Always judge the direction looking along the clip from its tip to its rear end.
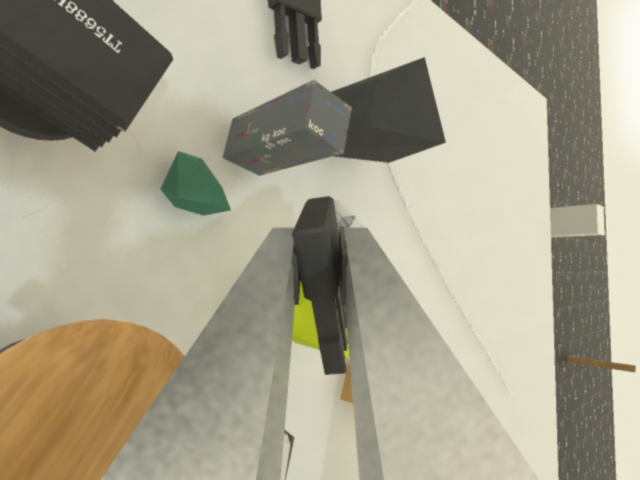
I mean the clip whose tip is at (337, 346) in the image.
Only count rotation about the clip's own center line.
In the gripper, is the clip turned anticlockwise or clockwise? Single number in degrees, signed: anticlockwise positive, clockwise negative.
5
